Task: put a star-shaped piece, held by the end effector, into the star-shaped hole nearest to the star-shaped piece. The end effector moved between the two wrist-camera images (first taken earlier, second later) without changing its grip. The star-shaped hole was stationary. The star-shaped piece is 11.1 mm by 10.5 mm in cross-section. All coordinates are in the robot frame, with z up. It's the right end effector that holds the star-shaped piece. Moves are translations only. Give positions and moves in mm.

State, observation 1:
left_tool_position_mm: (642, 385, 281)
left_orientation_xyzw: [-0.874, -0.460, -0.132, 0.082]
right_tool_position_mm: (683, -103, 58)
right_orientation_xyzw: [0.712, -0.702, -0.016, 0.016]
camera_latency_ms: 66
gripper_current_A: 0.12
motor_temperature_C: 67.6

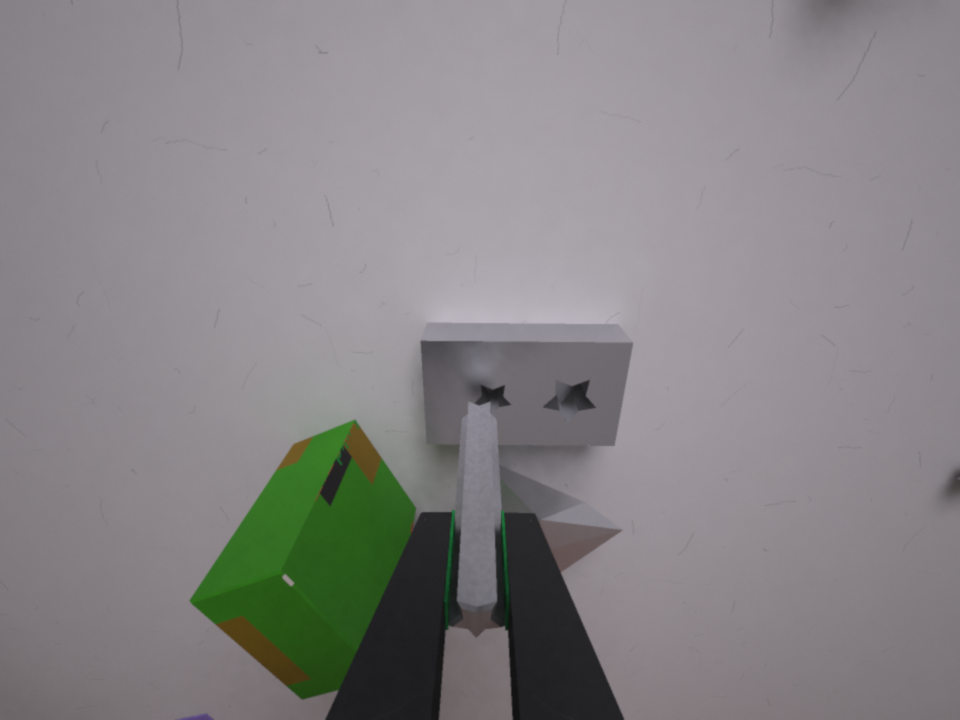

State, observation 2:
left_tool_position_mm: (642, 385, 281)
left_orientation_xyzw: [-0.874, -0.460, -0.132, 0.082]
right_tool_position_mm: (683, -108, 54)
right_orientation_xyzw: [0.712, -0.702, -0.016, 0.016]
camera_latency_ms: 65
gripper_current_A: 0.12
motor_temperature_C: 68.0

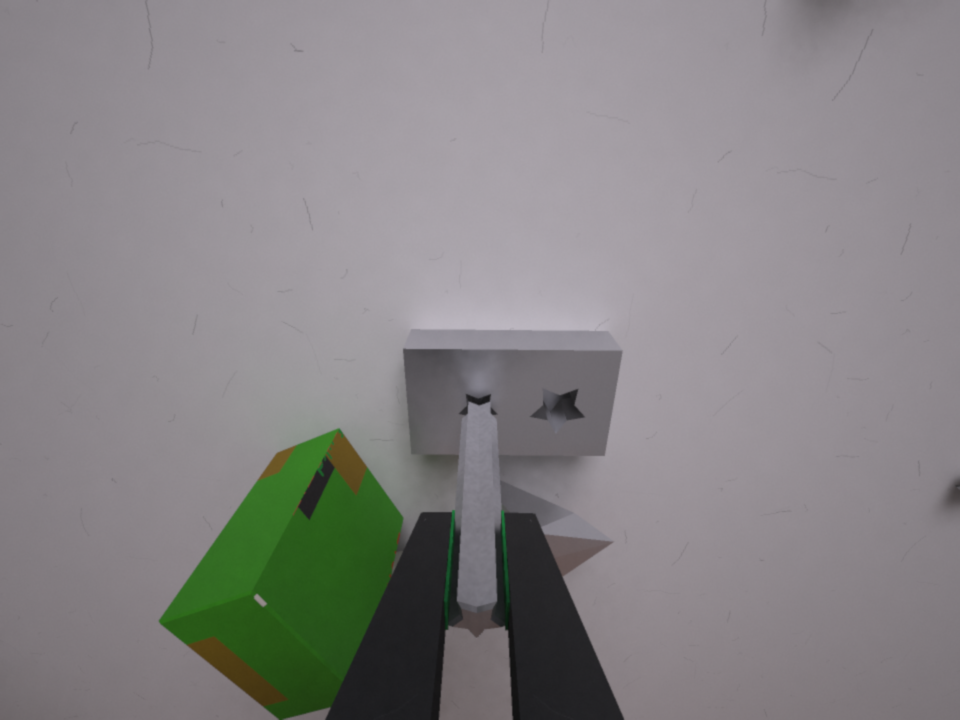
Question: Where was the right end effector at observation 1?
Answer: (683, -103, 58)
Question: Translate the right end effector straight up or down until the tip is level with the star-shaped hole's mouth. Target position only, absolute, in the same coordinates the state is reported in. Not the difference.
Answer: (683, -108, 51)
